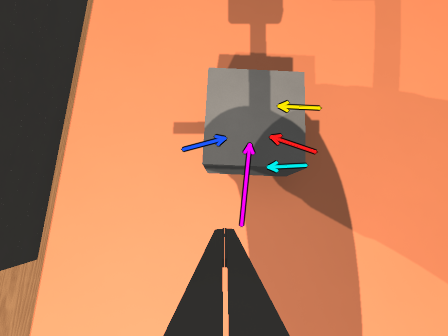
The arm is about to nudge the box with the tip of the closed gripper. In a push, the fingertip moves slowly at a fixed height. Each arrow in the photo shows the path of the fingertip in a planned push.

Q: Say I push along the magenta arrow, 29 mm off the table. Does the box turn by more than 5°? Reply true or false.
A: false
